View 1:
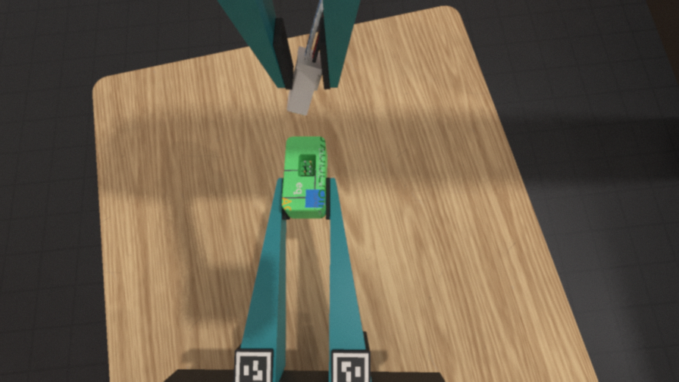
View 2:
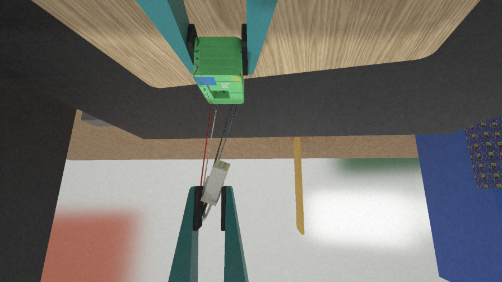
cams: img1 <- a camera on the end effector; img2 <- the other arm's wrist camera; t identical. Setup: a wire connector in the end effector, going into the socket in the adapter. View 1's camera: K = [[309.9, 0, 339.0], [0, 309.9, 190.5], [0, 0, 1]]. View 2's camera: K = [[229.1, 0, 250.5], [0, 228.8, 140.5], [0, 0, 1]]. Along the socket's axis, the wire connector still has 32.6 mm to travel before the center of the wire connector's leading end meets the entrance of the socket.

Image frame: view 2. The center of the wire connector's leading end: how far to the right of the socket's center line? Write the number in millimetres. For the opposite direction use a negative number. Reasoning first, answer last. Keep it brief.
Tip at (222, 164), socket at (220, 94)
Gap along the axis ≈ 32.6 mm
Pushed straight in, it lands at (223, 101)
Its miss has a component of 2.8 px to the right
Scale that way ≈ 2.04 px/mm
Offset = 2.8 / 2.04 = 1.4 mm
=> 1.4
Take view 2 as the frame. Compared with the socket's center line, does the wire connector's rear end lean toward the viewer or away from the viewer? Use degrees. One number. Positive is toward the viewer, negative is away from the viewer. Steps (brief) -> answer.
If it were straight, the wire connector would be seen about 88° from end-on
It's seen about 113° from end-on
Its rear end leans 113 - 88 = 25° away from the viewer, so its tip points toward the viewer
=> -25
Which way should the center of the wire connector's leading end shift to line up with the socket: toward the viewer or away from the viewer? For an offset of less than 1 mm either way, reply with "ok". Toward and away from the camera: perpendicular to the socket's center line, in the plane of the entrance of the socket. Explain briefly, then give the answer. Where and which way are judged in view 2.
View 2: tip at (222, 164), socket at (220, 94)
View 1: tip at (297, 105), socket at (307, 165)
Let g be the gap along the axis, d the offset away from view 2's camera, and s the offset to the right in view 2
s ≈ 1.3 mm
In view 2 it looks 34.0 mm out along the axis: 0.94 g + 0.33 d = 34.0
In view 1 it looks 22.3 mm out along the axis: 0.42 g + 0.82 d + 0.38 s = 22.3
Solving: g = 32.7 mm, d = 9.8 mm
=> toward
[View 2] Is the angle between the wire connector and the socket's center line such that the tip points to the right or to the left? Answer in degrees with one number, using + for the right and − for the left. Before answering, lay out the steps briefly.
Tip at (222, 164)
10 mm back along its center line: (216, 182)
If it were straight, that would be at (221, 185)
The difference has a component of 5.7 px to the left
At about 2.03 px/mm, that's 5.7 / 2.03 = 2.8 mm
Its rear end leans asin(2.8 / 10) = 16° that way, so its tip points to the right
=> 16
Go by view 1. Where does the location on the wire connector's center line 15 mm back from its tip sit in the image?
(307, 69)
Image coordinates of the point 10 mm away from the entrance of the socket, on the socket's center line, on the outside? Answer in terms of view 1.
(304, 155)
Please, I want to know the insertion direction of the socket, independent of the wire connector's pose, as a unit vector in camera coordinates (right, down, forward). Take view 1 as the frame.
[0.02, 0.33, 0.94]
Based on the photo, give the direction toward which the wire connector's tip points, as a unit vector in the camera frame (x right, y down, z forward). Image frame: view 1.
[-0.32, 0.64, 0.70]
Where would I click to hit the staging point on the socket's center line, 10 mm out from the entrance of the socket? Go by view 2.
(220, 115)
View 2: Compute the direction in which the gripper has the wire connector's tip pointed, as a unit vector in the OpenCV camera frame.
[0.34, -0.91, -0.26]
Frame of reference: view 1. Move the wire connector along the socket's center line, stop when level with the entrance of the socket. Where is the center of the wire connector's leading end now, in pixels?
(307, 146)
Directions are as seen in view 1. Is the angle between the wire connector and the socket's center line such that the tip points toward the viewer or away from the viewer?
toward
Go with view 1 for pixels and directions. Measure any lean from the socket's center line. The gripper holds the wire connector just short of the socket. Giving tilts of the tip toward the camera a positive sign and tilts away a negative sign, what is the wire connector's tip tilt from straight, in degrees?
+17°
